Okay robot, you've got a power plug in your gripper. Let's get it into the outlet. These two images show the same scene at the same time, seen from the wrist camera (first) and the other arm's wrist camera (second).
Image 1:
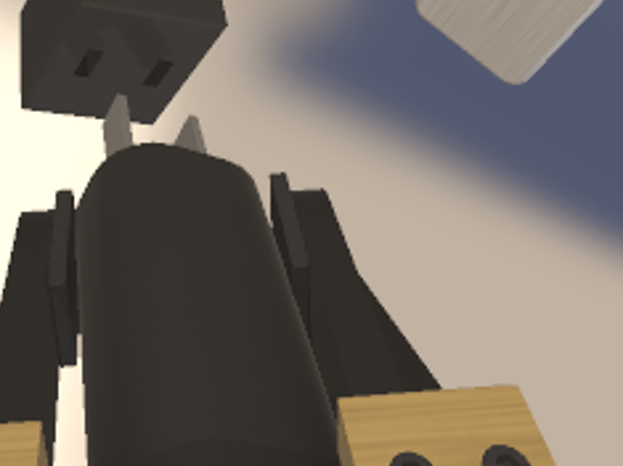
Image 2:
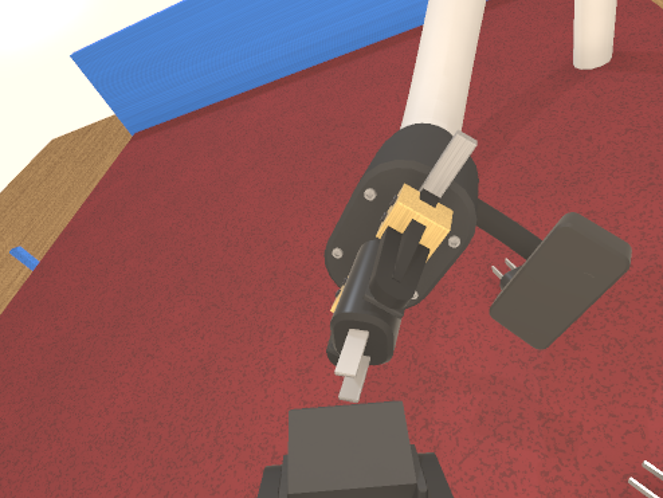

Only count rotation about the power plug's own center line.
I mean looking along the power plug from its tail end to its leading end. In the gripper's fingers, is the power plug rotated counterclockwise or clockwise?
clockwise
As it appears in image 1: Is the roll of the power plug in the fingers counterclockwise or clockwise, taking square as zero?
clockwise
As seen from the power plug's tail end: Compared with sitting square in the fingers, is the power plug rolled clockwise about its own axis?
yes
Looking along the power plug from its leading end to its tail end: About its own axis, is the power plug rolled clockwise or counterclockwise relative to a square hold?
counterclockwise
